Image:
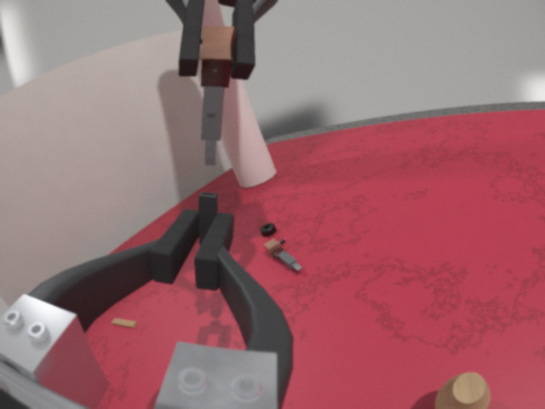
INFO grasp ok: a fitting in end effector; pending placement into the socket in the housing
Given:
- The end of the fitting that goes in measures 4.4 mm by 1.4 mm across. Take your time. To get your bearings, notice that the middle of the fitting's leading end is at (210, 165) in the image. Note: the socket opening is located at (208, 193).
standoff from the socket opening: 12.0 mm
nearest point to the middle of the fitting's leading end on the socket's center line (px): (209, 165)
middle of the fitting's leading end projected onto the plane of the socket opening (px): (209, 192)
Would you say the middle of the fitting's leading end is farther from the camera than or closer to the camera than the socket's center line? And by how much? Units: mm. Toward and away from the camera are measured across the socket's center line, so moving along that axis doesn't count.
farther, 1.3 mm
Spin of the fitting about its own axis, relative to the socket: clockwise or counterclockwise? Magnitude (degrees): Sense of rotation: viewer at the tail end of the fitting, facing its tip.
Can't tell exactly from this view: probably between 6 degrees clockwise and 38 degrees counterclockwise. A closer look or another angle would help.
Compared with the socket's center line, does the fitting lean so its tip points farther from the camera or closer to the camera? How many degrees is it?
0 degrees
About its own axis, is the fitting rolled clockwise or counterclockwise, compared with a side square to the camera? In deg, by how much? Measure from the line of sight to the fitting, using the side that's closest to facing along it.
Can't tell exactly from this view: probably between 20 degrees clockwise and 24 degrees counterclockwise. I'd look again from closer, or from another side.
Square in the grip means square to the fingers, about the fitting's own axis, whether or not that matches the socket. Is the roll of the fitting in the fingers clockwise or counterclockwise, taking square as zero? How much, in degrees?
Hard to tell from this view: somewhere between 49 degrees clockwise and 5 degrees clockwise. A closer look or another angle would help.
